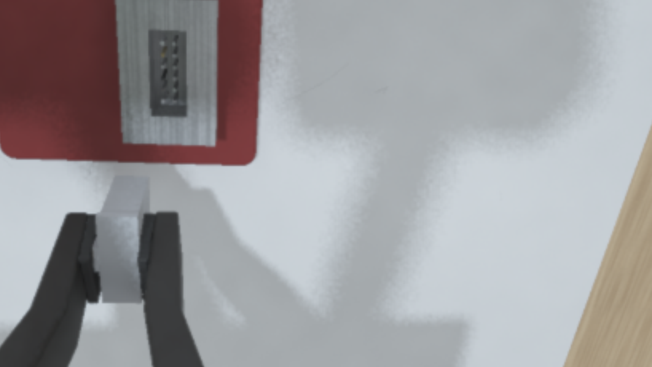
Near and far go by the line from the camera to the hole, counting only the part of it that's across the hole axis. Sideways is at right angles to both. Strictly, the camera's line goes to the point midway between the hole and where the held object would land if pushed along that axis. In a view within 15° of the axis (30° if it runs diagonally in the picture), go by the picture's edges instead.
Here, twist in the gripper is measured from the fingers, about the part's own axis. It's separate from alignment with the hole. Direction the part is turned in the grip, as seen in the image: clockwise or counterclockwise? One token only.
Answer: clockwise
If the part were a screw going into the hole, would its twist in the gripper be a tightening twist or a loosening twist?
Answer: It would be a tightening twist of 2.3 degrees.
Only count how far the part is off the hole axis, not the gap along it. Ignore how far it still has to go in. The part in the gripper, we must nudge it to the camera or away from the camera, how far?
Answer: To the camera, 31 mm.
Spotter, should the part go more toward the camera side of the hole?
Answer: Yes
